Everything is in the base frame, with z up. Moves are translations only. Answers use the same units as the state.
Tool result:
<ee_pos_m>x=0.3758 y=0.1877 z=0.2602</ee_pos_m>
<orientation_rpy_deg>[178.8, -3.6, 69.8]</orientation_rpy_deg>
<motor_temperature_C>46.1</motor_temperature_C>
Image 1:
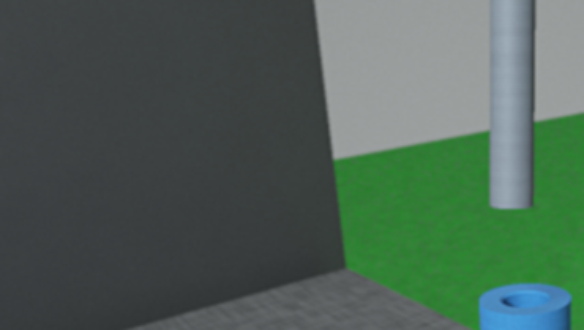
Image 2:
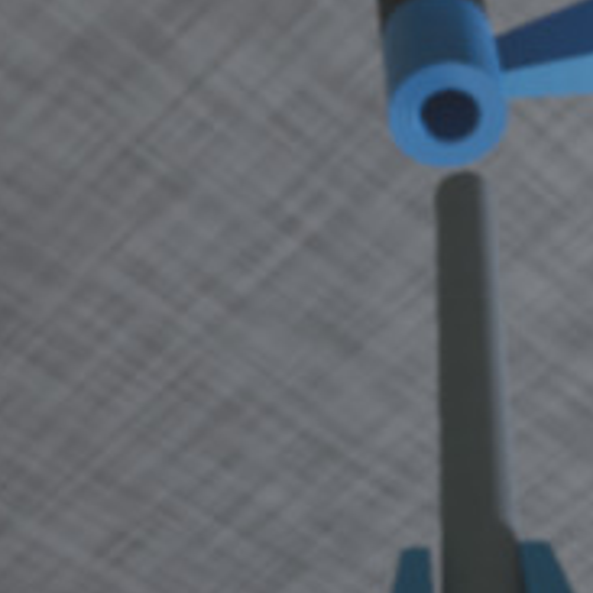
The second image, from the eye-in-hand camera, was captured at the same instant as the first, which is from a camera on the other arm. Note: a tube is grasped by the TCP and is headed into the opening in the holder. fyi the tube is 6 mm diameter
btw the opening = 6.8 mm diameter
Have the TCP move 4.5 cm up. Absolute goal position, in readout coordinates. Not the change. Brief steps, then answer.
Now at x=0.3758 y=0.1877 z=0.2602
Move by x=0.0000 y=0.0000 z=0.0450
x: 0.3758 + 0.0000 = 0.3758
y: 0.1877 + 0.0000 = 0.1877
z: 0.2602 + 0.0450 = 0.3052
Final answer: x=0.3758 y=0.1877 z=0.3052
